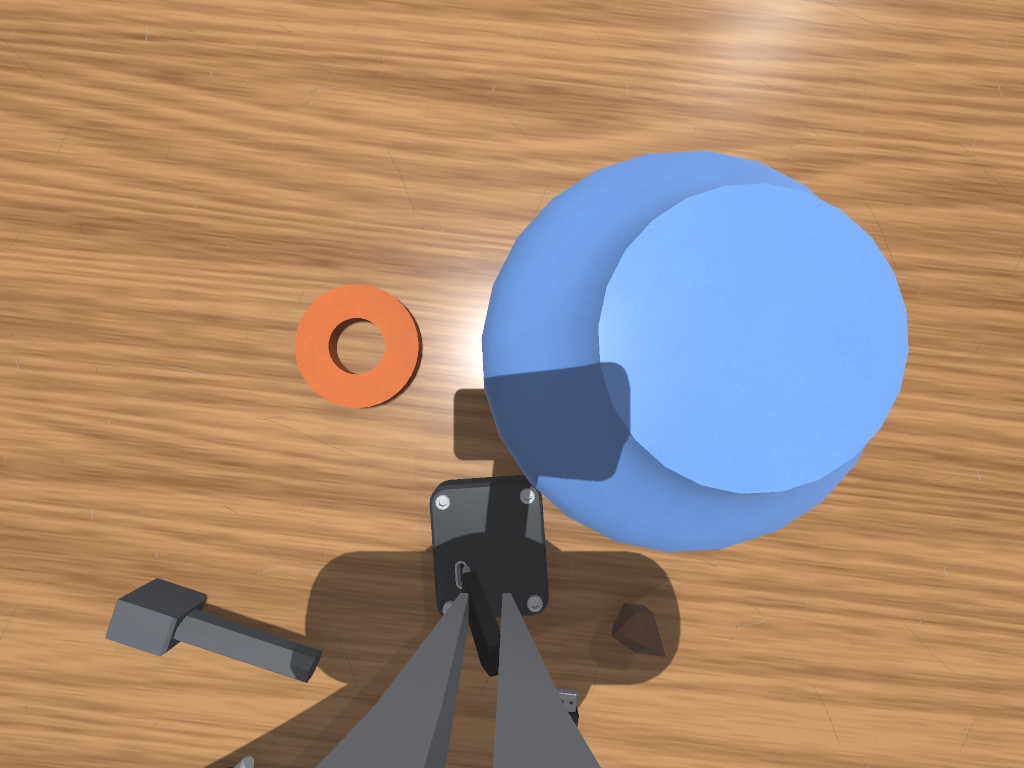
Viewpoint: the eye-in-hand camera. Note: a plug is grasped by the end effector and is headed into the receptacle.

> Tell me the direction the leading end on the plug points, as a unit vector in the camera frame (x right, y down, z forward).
[-0.28, 0.02, 0.96]
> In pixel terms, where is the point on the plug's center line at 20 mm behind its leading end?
[476, 606]
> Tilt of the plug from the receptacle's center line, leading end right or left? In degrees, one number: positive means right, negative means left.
-16
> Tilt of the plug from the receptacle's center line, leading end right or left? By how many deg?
16° left
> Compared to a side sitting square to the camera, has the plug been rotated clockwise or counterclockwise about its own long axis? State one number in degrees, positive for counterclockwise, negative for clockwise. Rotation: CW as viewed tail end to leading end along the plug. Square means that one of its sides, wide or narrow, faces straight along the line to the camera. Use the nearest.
-19
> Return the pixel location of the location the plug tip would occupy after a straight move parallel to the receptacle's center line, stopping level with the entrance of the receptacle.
[466, 574]
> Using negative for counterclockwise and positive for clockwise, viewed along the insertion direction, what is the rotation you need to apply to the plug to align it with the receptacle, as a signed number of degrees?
-4°
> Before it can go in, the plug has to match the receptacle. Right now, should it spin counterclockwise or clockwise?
counterclockwise
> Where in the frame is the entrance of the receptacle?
[461, 574]
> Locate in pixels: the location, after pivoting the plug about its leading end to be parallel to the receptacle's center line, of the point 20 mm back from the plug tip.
[458, 609]
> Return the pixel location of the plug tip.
[465, 576]
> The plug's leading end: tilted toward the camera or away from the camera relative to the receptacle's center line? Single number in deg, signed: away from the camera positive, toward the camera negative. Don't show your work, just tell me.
+5
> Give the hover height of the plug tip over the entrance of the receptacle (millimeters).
1.8
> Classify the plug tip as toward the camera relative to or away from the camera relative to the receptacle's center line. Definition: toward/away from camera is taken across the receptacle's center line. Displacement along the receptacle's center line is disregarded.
Toward
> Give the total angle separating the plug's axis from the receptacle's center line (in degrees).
17
